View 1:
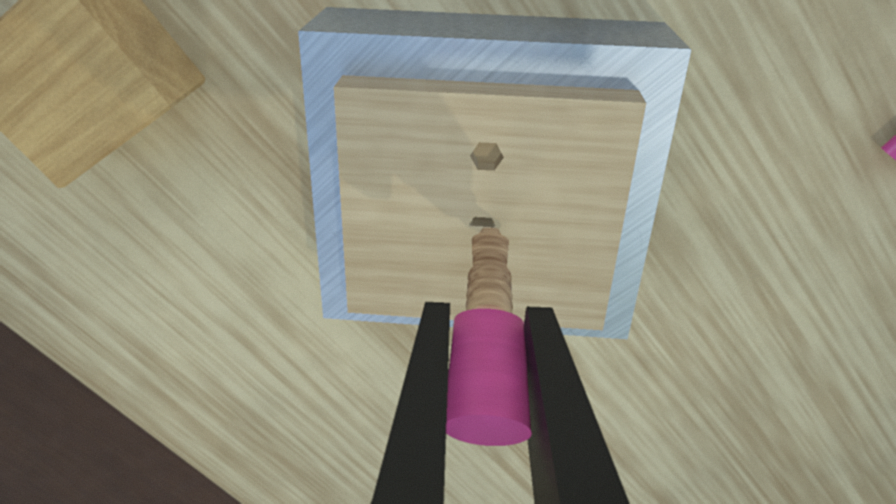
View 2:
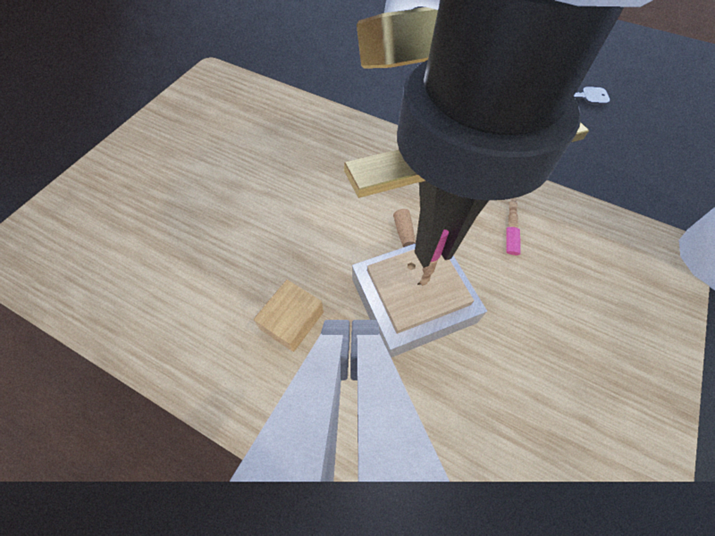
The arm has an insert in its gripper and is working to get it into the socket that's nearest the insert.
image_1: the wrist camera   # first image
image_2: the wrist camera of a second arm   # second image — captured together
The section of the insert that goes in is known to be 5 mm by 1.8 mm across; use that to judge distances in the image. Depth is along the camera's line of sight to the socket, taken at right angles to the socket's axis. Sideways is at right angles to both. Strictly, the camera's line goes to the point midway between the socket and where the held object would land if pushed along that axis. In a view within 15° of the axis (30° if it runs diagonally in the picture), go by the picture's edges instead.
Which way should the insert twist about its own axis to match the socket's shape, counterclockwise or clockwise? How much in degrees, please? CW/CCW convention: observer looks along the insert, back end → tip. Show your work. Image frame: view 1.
Across its tip, its midline runs from (479, 230) to (501, 231)
Matched to the socket, that would run from (479, 230) to (501, 231)
So it's rolled about 0°
Final answer: 0°

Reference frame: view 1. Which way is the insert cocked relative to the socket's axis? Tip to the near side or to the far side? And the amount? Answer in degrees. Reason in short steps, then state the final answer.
If it were straight, the insert would be seen about 29° from end-on
It's seen about 26° from end-on
Its back end leans 29 - 26 = 3° to the near side, so its tip points to the far side
Final answer: 3° to the far side

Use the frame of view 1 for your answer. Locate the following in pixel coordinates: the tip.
(490, 231)

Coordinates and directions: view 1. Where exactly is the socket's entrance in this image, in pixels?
(482, 222)

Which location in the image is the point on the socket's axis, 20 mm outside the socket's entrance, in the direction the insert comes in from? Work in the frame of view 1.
(479, 270)

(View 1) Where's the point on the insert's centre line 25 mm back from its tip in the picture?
(489, 288)

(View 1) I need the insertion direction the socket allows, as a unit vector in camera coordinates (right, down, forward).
[0.08, -0.52, 0.85]

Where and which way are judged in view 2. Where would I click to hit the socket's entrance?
(420, 283)

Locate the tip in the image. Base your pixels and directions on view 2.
(423, 284)

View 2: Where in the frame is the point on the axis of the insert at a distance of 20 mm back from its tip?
(428, 270)

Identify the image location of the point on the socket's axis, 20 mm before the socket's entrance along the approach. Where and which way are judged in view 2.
(425, 270)

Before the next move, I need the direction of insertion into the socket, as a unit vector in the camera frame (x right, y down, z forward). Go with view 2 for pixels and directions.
[-0.01, 0.49, 0.87]

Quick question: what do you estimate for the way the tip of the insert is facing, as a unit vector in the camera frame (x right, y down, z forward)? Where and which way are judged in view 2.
[0.00, 0.53, 0.85]

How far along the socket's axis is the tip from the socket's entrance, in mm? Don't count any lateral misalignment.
0.3 mm

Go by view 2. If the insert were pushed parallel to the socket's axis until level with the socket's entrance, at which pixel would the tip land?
(423, 284)

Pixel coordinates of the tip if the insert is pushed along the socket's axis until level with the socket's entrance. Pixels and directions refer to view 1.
(490, 230)
